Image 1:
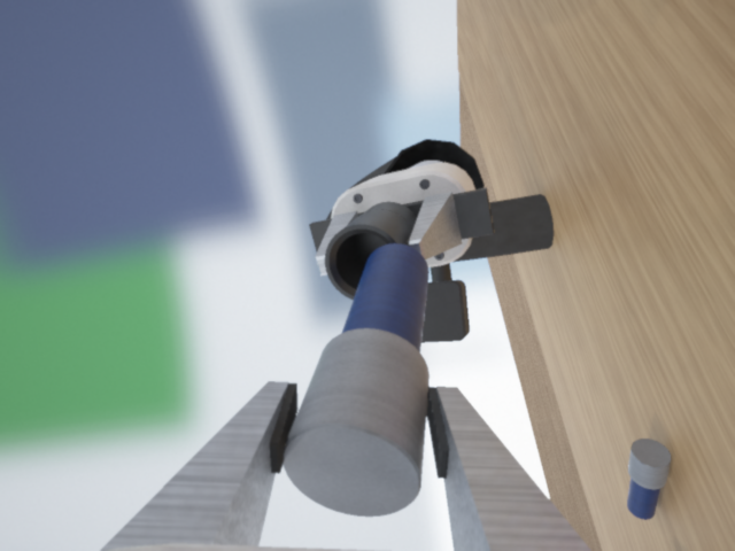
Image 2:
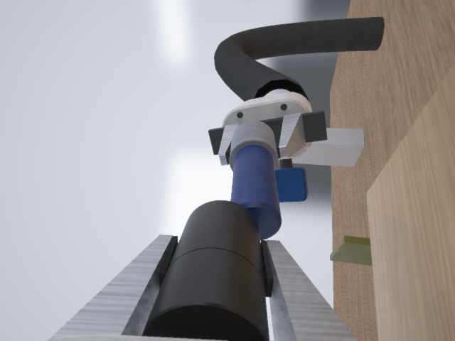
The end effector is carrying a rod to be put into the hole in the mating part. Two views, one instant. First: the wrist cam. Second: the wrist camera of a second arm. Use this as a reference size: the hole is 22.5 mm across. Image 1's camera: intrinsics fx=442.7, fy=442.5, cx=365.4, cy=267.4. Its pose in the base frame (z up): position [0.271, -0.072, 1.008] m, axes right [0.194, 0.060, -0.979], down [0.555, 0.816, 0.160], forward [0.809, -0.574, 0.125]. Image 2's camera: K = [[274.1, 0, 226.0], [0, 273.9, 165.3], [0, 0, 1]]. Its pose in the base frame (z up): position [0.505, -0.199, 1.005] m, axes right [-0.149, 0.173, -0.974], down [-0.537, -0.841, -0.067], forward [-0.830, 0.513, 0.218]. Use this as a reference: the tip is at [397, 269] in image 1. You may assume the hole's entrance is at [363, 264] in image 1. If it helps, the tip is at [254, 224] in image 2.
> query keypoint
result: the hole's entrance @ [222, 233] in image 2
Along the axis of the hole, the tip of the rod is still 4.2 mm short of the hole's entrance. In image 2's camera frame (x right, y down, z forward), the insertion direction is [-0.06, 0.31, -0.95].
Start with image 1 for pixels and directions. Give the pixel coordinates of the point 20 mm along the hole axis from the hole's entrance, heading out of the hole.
[348, 282]

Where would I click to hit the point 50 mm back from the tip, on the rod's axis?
[374, 369]

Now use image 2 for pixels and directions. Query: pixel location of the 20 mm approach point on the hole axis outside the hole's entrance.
[225, 210]

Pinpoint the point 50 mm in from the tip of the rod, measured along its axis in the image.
[253, 162]

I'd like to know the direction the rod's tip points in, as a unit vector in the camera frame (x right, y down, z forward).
[-0.07, 0.52, -0.85]

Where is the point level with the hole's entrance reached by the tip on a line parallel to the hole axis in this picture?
[255, 230]

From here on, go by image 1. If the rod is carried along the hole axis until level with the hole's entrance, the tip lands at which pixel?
[399, 266]

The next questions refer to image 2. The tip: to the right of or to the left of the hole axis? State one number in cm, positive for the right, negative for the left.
1.31

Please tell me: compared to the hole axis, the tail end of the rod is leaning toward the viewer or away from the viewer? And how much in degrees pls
Toward, 13°

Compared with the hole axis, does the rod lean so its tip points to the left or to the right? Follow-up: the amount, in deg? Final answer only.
0°

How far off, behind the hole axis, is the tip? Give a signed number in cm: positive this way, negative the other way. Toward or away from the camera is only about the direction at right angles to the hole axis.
-0.24

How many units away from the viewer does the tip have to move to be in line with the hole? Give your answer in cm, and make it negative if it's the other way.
0.24

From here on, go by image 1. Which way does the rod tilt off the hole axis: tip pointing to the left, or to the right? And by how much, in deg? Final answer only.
Left, 3°

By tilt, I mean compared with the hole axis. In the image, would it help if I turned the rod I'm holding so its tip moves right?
Yes
